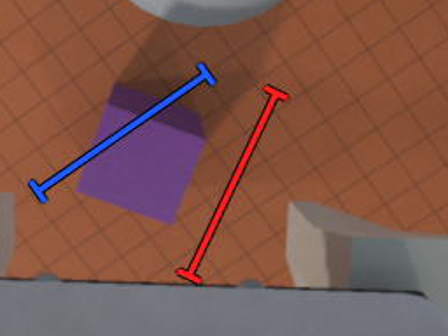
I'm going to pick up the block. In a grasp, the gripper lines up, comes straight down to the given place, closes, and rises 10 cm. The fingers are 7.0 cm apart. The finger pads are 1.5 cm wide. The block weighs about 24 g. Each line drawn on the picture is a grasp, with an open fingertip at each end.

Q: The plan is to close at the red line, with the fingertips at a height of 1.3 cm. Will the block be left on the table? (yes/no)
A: yes
